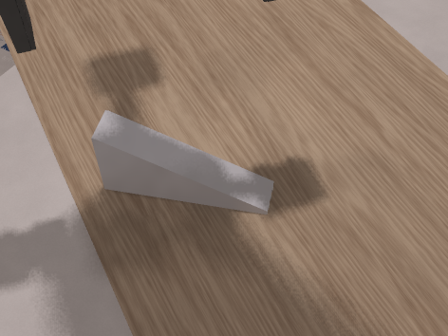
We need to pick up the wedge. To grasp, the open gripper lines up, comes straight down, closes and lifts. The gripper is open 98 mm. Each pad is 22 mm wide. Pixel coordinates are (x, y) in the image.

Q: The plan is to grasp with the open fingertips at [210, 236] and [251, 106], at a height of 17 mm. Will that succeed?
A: No.
